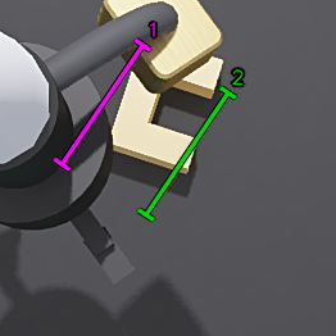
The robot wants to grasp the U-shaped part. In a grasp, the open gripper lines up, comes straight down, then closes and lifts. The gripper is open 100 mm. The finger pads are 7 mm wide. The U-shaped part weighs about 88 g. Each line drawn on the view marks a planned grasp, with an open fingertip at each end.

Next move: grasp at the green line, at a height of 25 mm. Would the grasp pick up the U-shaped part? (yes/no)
yes
